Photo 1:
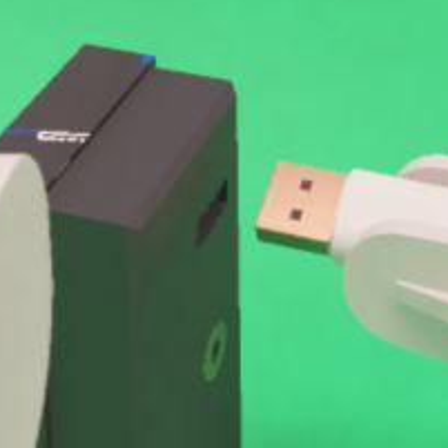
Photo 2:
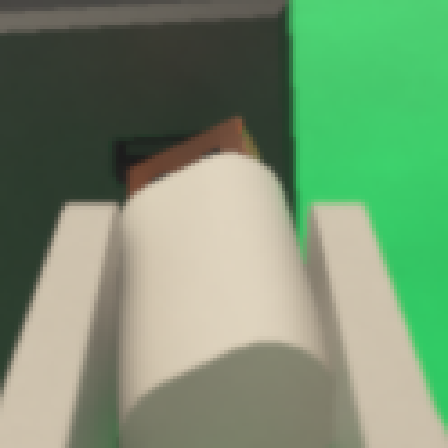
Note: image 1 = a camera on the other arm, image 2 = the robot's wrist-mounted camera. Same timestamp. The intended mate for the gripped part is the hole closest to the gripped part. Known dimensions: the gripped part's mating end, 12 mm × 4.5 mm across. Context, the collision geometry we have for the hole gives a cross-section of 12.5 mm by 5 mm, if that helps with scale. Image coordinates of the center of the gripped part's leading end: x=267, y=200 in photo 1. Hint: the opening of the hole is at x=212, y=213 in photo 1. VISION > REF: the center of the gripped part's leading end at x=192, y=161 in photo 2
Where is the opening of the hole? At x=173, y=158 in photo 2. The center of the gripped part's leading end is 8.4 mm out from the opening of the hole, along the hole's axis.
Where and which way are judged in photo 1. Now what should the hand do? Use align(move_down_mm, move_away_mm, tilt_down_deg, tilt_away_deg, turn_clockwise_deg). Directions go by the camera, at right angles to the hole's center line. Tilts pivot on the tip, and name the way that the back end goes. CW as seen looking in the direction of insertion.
align(3.5, 0.4, -1, -2, 24)

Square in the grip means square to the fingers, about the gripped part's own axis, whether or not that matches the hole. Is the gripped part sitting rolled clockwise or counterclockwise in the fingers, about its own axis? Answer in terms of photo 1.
counterclockwise
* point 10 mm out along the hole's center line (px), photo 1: x=273, y=225
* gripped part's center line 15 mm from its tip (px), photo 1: x=360, y=220
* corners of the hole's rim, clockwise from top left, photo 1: x=226, y=177, x=227, y=204, x=197, y=250, x=196, y=222
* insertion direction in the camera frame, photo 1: [-0.95, -0.12, 0.28]
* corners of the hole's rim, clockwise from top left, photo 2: x=112, y=139, x=232, y=132, x=234, y=176, x=115, y=184
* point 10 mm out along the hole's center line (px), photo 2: x=175, y=198
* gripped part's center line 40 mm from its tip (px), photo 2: x=229, y=417
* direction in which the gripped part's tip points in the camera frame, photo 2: [-0.06, -0.24, 0.97]
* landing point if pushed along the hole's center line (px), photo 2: x=189, y=129
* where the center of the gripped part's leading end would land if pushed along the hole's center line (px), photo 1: x=216, y=190

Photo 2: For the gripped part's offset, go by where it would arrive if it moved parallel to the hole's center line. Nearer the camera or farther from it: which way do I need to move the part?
Farther from it.

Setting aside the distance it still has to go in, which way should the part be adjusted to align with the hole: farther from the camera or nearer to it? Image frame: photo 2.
Farther
